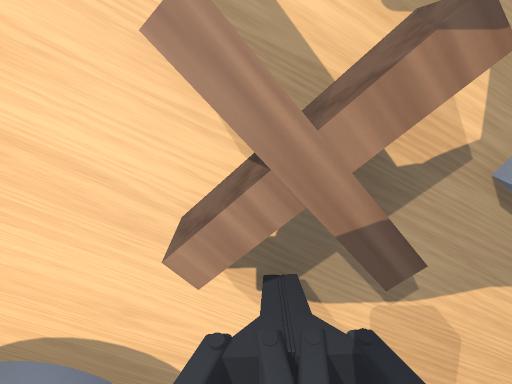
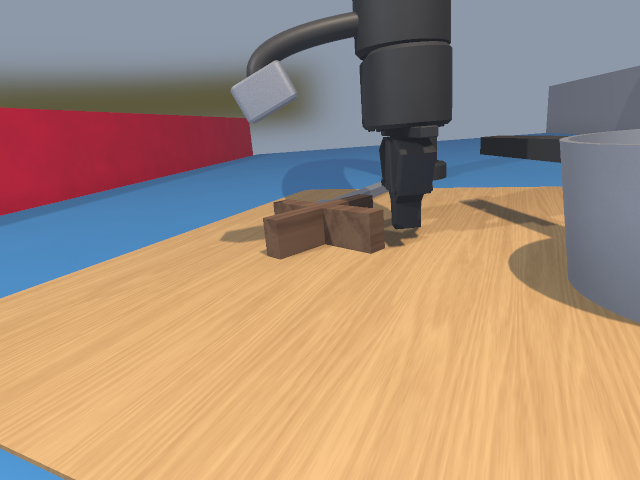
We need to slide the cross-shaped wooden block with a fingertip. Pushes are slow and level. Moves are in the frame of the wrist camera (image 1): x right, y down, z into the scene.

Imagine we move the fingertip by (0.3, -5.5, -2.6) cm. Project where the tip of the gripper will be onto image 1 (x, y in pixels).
(296, 141)

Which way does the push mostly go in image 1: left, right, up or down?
up

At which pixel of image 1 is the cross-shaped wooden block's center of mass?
(302, 155)

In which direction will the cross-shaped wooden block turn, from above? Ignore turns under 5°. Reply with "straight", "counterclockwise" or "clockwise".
straight
